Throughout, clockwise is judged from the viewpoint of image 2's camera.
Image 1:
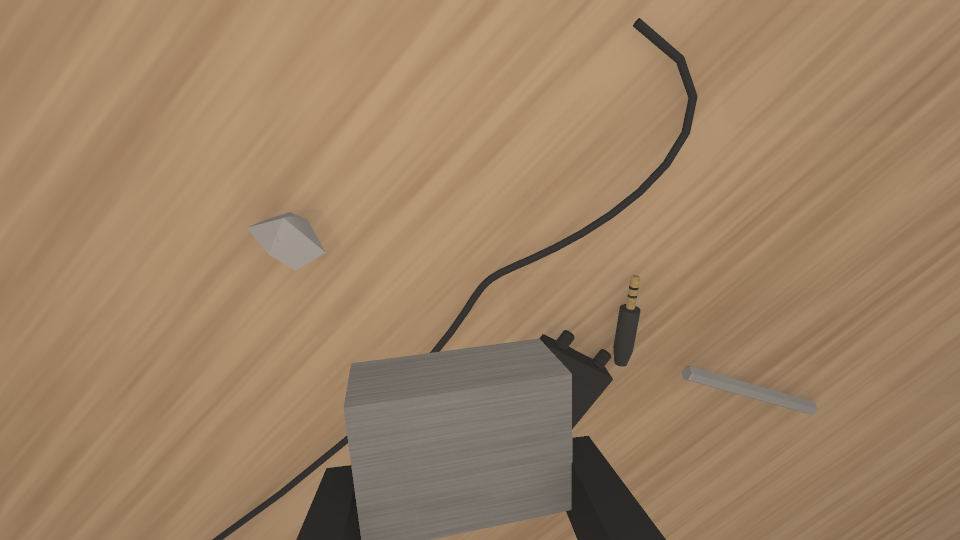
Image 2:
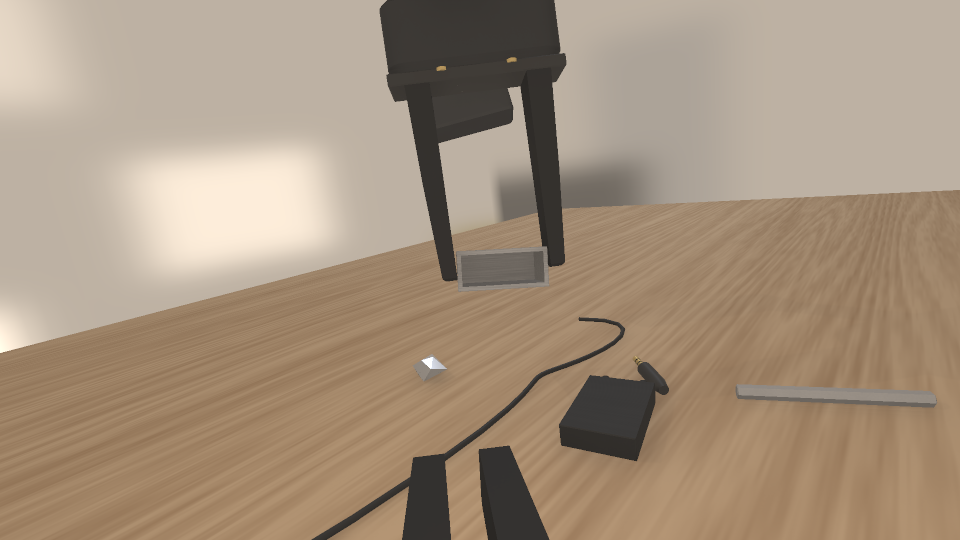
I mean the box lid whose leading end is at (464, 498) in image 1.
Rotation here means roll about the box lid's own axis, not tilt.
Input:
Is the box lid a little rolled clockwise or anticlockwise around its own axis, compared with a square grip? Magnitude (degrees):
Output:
Clockwise, 5°
